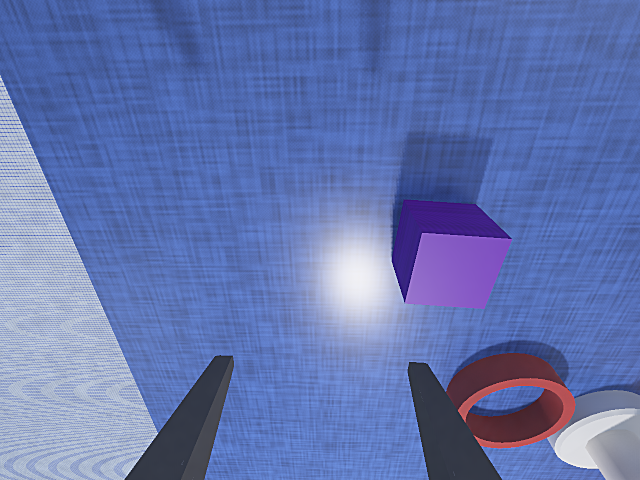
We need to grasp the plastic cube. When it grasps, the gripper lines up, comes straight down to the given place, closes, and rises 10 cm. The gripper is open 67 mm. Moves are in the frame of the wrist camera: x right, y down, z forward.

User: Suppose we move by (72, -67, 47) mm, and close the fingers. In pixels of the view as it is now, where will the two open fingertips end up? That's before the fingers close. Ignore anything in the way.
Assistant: (391, 199) and (518, 203)

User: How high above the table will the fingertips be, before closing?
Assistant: 28 mm

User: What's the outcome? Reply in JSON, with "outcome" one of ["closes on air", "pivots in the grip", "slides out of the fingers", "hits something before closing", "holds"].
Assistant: {"outcome": "closes on air"}
